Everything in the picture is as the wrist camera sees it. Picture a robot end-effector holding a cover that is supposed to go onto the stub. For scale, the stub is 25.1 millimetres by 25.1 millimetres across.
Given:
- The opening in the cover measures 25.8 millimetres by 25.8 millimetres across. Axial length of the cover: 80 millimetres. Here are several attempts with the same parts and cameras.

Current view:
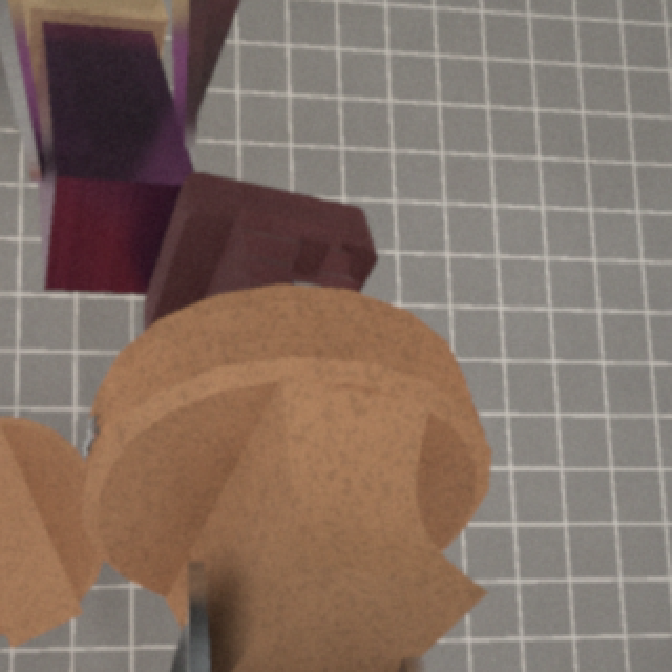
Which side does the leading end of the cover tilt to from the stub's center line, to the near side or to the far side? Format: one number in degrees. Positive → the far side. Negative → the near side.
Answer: 2
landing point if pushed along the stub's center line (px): (243, 247)
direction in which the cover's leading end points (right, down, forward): [0.03, -0.70, 0.71]

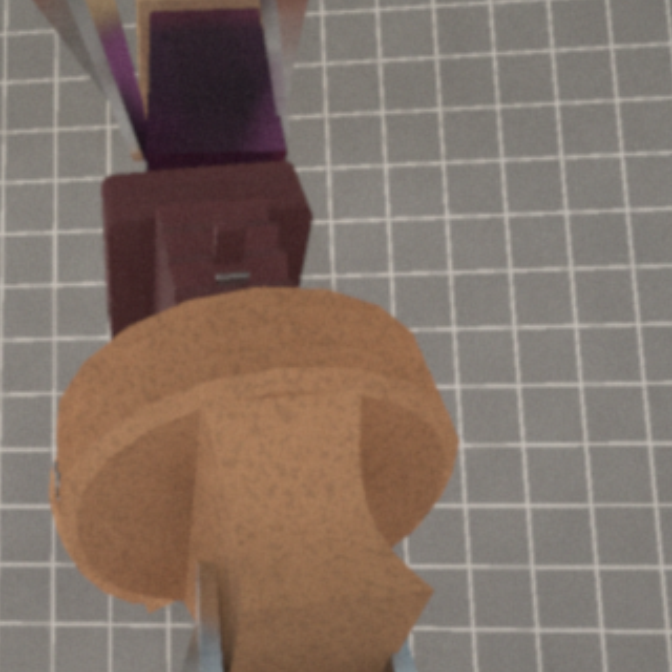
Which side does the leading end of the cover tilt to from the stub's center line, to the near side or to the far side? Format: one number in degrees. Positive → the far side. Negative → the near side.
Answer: -5
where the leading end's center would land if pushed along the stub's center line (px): (193, 207)
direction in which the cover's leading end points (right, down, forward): [-0.10, -0.75, 0.65]

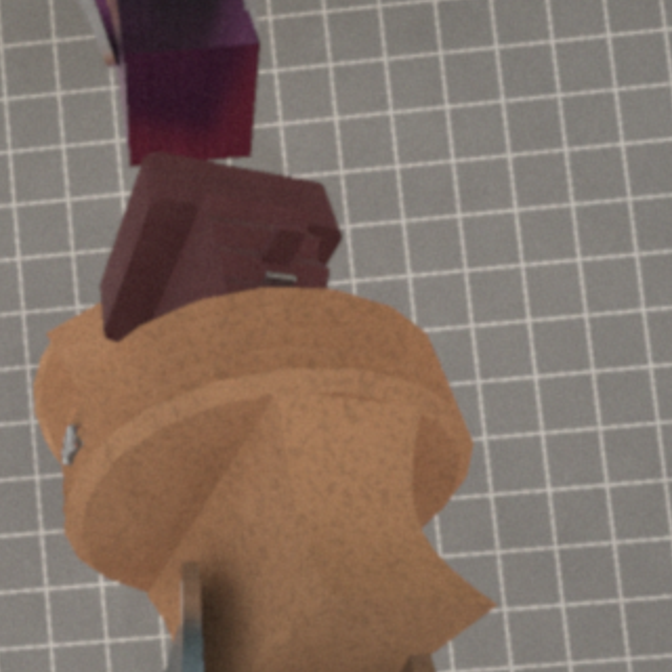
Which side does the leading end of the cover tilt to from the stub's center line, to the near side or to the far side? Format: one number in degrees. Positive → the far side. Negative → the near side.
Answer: 0
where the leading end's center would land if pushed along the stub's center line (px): (187, 143)
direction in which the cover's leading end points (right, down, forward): [-0.07, -0.75, 0.65]

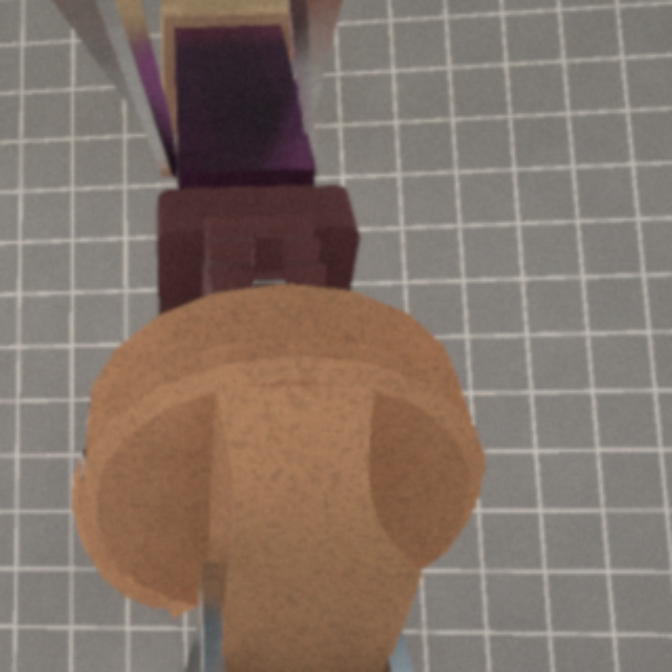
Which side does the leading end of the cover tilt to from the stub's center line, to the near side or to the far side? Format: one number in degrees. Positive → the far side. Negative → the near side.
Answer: 0
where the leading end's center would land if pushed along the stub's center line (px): (243, 226)
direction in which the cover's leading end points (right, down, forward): [0.03, -0.70, 0.71]

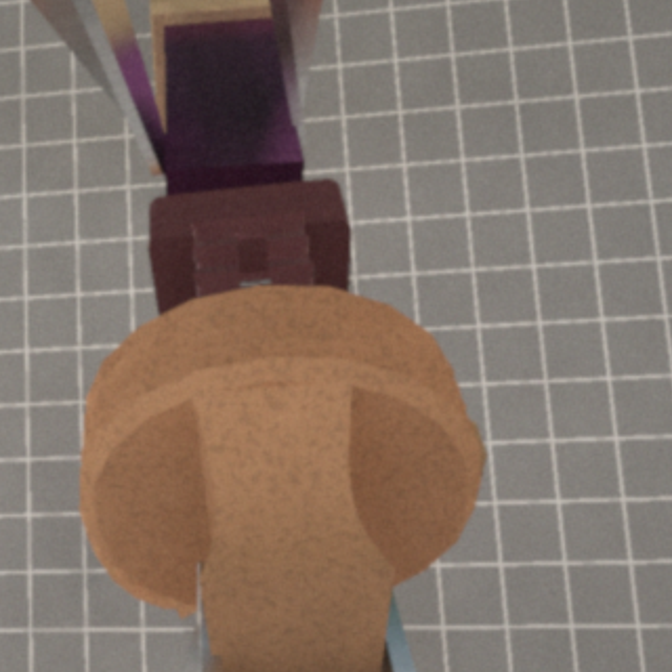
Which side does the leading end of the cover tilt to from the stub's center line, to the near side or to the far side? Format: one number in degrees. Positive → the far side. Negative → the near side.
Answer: 0
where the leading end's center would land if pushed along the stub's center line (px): (243, 228)
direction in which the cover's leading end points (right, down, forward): [0.03, -0.70, 0.71]
